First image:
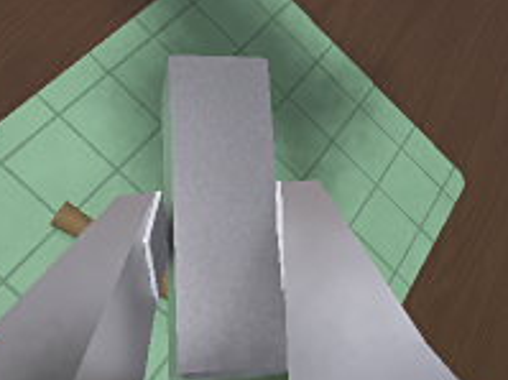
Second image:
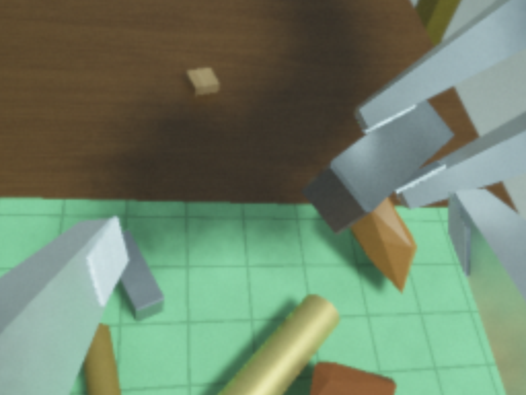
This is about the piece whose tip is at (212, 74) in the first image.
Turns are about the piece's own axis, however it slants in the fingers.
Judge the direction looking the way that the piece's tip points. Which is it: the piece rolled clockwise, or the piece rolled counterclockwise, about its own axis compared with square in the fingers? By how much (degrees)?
15 deg clockwise
